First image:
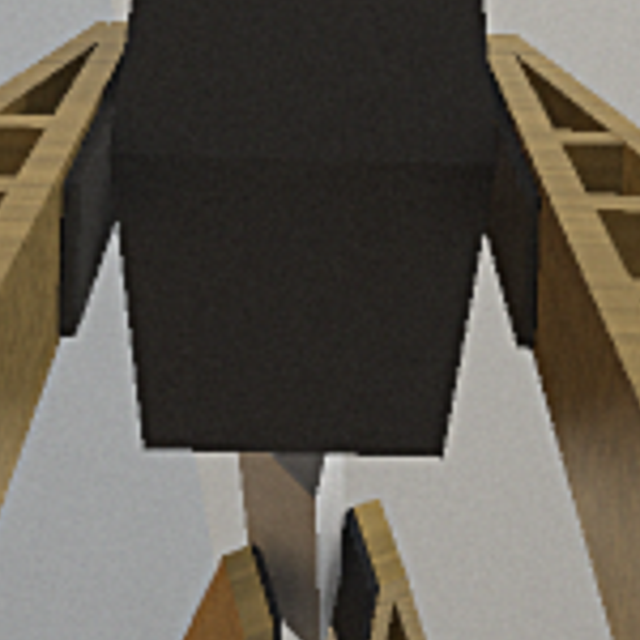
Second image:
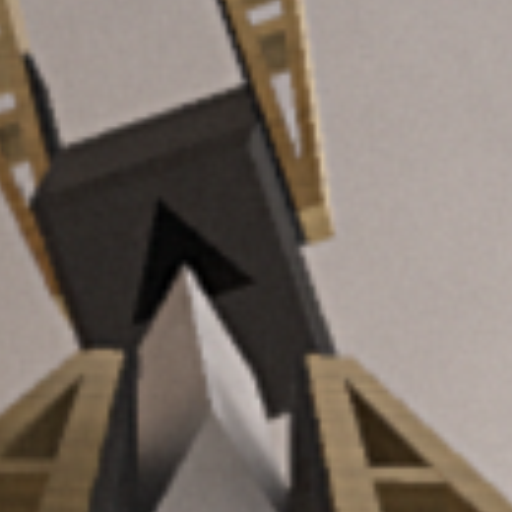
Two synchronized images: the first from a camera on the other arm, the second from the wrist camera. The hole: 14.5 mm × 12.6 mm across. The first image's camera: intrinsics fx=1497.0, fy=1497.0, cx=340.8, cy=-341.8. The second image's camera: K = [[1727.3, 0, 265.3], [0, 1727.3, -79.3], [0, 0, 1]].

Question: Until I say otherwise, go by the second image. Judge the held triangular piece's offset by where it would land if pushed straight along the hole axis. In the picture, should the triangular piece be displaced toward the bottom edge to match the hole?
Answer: No

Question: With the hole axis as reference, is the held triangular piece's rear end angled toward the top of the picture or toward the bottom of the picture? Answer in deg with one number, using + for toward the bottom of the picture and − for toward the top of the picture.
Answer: -1

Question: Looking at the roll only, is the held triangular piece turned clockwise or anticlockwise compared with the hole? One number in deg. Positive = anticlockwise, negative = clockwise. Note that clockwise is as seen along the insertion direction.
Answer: -18

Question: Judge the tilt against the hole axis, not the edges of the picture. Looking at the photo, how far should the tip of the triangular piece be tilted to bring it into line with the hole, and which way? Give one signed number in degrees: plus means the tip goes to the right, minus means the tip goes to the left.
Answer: 2°

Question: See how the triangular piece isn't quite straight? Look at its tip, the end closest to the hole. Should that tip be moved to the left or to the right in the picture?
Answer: Right
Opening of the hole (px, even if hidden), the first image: [300, 327]
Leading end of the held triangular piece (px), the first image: [297, 432]
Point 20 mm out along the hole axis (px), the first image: [297, 418]
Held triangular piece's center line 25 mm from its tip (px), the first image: [301, 523]
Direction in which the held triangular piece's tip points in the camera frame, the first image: [0.00, -0.77, -0.64]
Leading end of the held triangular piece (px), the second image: [186, 341]
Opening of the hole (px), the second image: [181, 268]
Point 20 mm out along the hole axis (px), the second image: [180, 308]
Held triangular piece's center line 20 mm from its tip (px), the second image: [195, 396]
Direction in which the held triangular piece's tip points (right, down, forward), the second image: [-0.08, 0.02, 1.00]
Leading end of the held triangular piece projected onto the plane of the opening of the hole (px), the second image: [187, 282]
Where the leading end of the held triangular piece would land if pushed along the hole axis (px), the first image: [301, 310]
